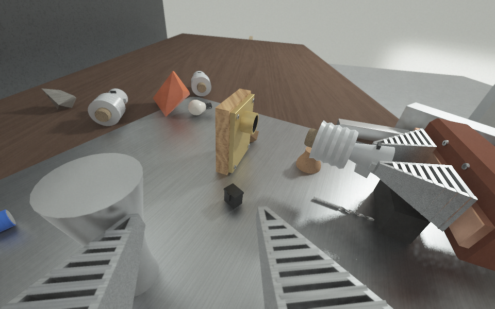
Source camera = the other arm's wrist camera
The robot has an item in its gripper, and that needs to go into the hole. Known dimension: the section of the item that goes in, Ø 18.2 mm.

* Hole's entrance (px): x=255, y=123
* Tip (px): x=307, y=136
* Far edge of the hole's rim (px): x=257, y=124
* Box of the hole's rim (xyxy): [252, 115, 258, 132]
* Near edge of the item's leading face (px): x=306, y=136
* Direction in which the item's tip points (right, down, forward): [-0.87, -0.35, 0.35]
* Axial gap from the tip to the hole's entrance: 54.7 mm
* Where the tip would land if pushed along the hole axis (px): x=254, y=124
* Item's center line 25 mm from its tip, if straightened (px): x=333, y=142
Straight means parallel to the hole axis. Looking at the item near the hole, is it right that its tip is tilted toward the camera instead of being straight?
No
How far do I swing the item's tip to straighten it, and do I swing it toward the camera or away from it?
8°, toward the camera
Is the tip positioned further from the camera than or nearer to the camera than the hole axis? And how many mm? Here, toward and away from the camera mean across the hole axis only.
Can't tell exactly from this view: probably between 22.0 mm nearer and 2.0 mm nearer. I'd look again from closer, or from another side.
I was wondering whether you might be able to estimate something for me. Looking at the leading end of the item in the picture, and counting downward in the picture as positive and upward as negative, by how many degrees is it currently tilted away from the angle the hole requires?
-5°
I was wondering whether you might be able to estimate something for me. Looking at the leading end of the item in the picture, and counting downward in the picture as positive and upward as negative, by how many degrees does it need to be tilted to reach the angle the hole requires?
+5°
